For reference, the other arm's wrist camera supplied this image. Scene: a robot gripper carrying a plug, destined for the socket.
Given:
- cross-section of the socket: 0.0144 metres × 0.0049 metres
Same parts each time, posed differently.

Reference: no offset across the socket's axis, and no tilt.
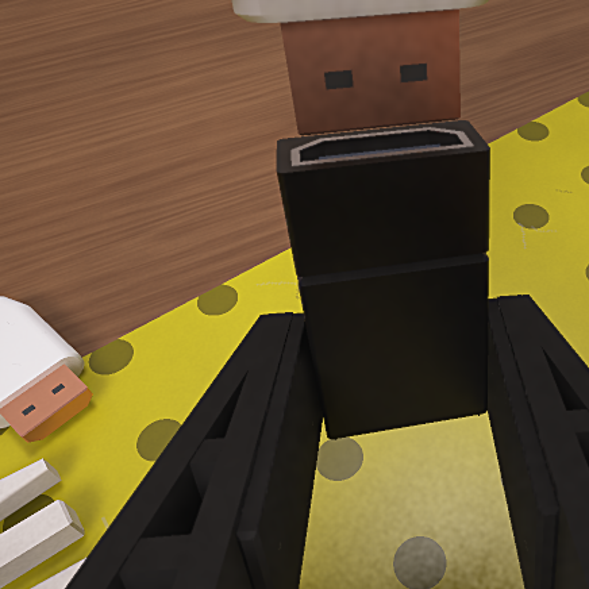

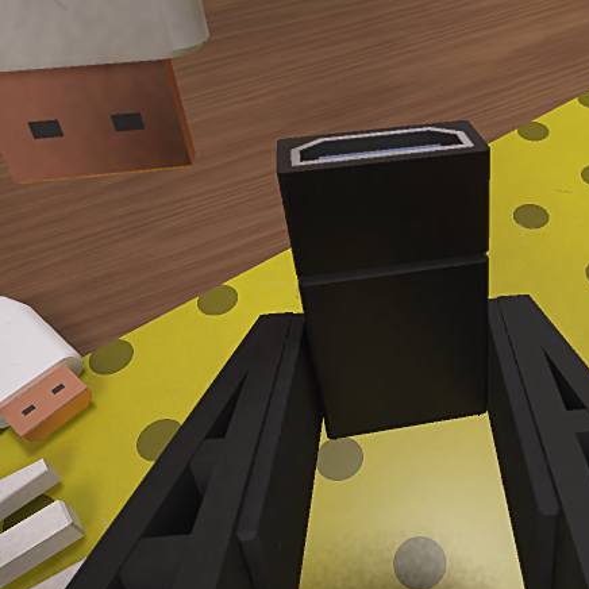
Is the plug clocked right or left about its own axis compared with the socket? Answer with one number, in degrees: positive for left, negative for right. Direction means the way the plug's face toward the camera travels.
1.2
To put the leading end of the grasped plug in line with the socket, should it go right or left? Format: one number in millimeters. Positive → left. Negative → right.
-23

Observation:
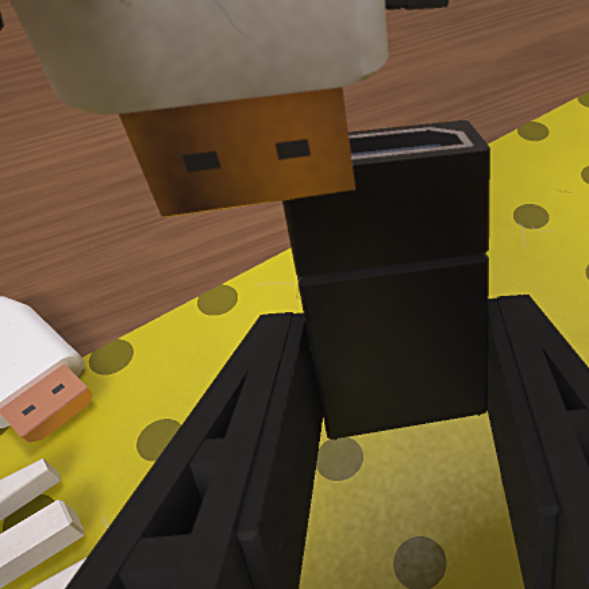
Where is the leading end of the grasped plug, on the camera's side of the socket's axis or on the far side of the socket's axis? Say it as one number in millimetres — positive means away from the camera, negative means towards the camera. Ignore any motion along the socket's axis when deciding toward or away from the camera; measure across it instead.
-9
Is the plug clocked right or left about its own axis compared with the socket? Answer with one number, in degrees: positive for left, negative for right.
-1.0
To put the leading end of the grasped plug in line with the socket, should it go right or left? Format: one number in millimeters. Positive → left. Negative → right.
-10

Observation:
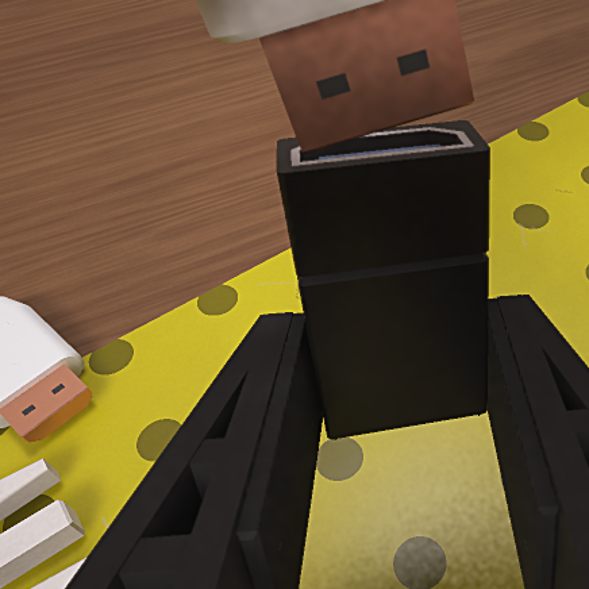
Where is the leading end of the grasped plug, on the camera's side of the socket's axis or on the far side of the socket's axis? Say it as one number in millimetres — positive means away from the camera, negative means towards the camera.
-5
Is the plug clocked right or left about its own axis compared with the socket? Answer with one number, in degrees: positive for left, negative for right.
1.6
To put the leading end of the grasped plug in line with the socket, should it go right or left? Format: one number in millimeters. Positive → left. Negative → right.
1

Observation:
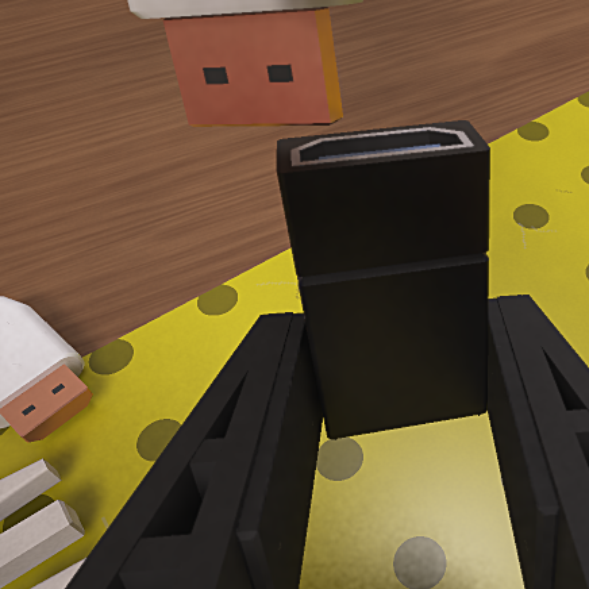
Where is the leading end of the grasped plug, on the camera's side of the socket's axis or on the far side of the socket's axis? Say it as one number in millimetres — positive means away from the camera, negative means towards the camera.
3
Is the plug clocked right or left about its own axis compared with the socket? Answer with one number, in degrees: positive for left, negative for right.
27.0
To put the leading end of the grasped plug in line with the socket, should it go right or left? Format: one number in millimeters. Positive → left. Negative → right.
-9
